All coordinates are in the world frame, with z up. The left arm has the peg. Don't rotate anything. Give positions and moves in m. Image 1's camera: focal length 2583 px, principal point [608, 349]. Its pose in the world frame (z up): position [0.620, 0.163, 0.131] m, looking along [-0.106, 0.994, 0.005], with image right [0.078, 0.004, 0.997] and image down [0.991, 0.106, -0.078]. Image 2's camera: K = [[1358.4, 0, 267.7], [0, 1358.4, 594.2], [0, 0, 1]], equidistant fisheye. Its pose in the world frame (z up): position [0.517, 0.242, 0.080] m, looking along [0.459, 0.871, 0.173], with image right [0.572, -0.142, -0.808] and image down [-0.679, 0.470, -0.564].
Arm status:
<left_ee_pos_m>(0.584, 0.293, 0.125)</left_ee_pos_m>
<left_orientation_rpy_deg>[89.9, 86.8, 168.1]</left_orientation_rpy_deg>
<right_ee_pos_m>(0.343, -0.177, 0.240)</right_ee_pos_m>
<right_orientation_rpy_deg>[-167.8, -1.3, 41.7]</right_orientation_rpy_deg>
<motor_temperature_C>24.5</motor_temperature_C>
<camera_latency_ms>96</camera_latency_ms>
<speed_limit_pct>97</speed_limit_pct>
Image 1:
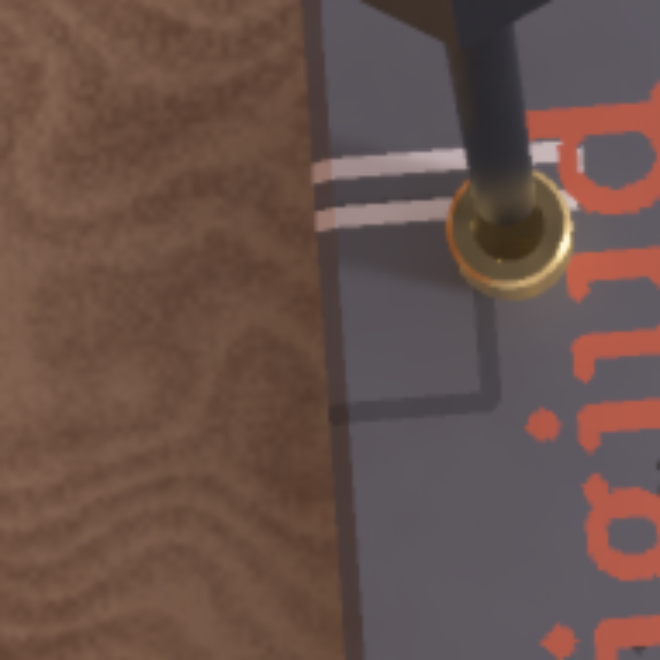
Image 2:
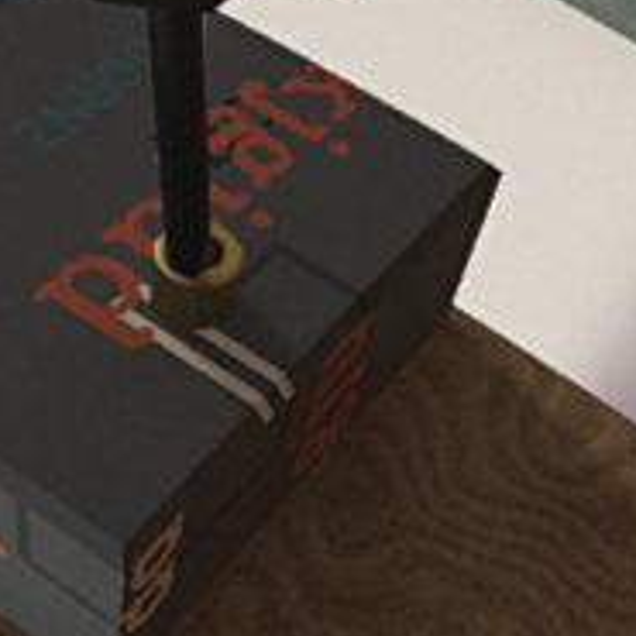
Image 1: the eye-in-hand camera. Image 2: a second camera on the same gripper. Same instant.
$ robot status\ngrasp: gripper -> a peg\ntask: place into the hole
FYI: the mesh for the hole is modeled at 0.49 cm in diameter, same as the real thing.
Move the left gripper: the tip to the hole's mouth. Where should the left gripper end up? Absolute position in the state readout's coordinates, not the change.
(0.586, 0.294, 0.125)
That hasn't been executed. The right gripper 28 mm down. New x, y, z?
(0.343, -0.177, 0.212)
